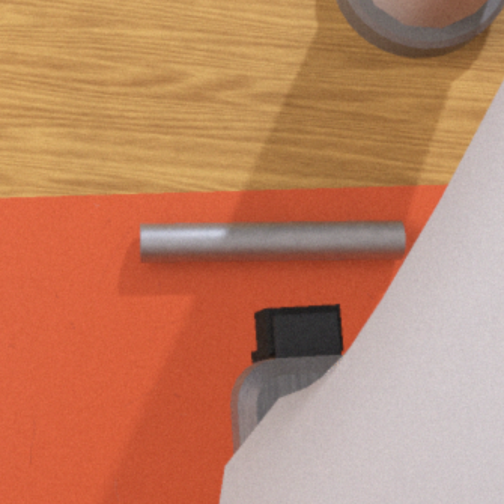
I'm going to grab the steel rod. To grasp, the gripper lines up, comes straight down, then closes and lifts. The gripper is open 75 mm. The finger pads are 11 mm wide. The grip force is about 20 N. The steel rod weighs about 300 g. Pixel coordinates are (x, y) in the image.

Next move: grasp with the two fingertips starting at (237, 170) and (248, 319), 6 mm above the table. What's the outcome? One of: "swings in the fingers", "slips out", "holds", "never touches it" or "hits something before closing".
holds
